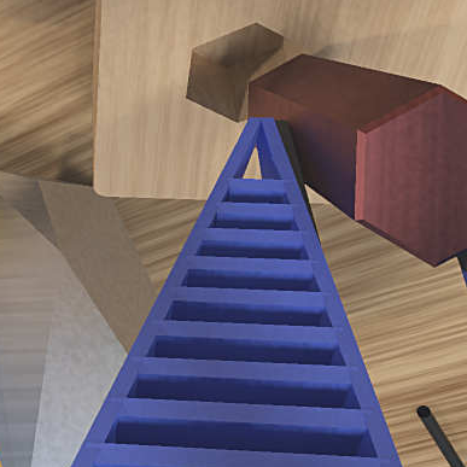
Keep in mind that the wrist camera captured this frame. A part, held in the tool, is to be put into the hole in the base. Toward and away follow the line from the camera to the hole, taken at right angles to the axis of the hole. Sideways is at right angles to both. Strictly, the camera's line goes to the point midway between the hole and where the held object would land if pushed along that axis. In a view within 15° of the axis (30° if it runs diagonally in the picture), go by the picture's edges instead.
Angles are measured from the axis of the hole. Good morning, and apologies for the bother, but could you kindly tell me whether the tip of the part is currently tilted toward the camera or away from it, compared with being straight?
Away
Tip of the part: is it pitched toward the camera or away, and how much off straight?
Away, 33°
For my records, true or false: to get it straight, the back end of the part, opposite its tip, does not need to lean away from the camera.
False
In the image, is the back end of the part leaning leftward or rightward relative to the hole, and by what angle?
Rightward, 12°
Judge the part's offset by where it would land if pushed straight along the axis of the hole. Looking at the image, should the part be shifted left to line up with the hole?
Yes
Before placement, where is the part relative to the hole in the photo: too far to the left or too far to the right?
It's too far to the right.
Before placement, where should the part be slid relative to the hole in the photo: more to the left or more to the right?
It should be slid more to the left.
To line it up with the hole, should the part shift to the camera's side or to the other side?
the camera's side
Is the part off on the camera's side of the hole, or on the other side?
the other side
